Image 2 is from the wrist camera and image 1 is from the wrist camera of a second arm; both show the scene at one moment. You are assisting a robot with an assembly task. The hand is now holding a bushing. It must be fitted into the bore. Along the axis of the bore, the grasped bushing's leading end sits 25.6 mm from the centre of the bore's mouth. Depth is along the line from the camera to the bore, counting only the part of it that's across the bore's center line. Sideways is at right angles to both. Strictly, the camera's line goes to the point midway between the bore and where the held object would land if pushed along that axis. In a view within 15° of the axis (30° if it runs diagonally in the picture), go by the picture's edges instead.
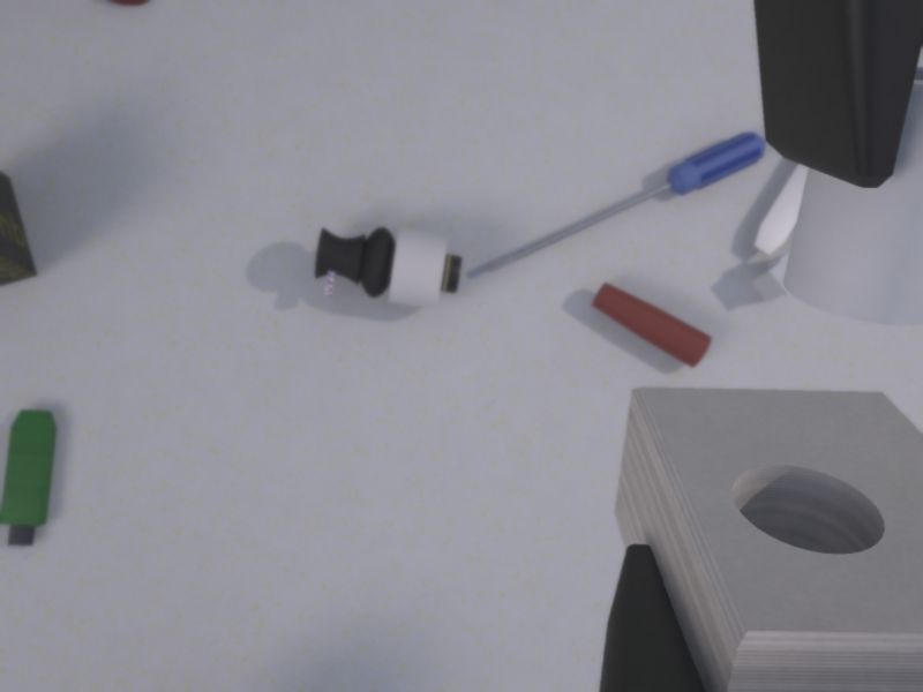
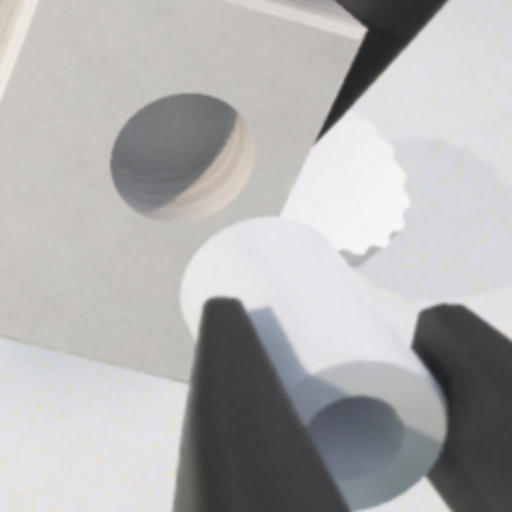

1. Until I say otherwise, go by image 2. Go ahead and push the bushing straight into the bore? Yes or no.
Yes. It's lined up and straight, so push it straight in.
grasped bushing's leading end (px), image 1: [864, 293]
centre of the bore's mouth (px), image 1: [806, 506]
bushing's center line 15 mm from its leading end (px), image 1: [906, 137]
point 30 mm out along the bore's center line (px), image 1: [876, 250]
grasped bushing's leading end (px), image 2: [262, 289]
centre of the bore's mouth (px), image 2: [182, 159]
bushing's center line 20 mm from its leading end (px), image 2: [351, 435]
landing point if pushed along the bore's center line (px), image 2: [182, 159]
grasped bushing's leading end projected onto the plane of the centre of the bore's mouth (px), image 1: [806, 506]

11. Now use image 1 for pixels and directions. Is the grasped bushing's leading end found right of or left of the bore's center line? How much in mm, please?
0.0 mm

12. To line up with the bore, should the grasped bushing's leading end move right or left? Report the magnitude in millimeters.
0.0 mm

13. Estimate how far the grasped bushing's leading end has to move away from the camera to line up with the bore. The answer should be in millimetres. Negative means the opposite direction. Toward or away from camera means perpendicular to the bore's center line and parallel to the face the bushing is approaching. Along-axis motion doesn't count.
0.0

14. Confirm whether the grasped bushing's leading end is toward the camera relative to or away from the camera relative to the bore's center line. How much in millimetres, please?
0.0 mm
